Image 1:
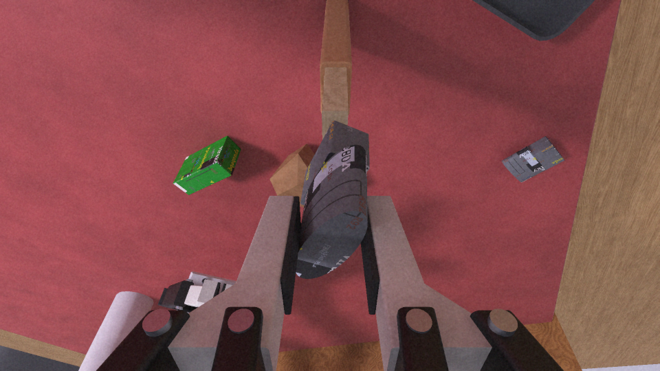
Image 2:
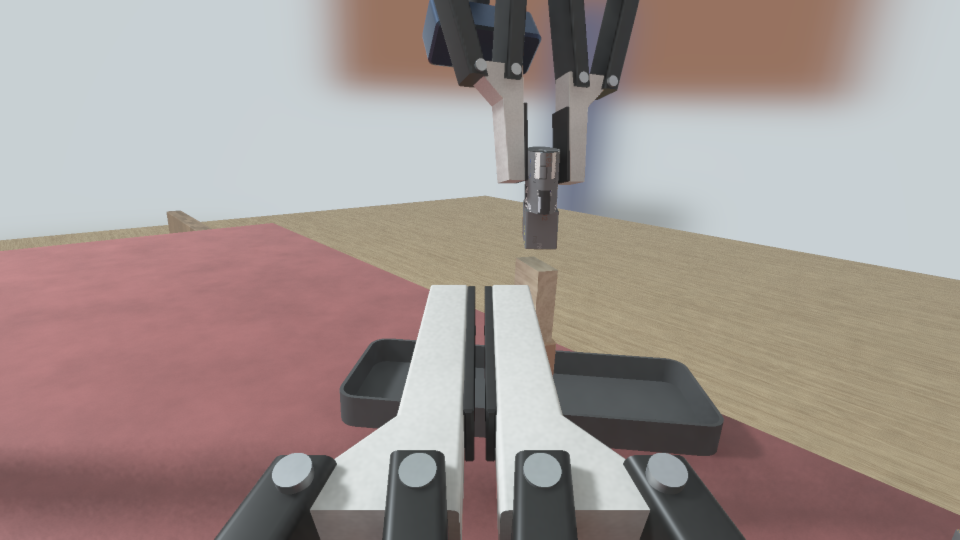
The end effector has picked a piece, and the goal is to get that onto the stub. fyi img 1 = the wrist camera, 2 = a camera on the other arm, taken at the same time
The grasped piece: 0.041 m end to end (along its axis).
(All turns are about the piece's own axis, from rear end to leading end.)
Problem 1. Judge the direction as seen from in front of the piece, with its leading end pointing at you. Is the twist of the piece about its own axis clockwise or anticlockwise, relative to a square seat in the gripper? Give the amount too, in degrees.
23° anticlockwise

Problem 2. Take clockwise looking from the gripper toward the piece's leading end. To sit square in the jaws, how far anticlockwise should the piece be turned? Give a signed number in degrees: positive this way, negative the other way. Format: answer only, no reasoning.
23

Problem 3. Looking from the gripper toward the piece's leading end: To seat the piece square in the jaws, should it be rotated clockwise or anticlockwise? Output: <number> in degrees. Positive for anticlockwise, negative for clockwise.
23

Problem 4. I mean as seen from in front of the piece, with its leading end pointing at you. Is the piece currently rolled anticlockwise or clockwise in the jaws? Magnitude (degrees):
23° anticlockwise
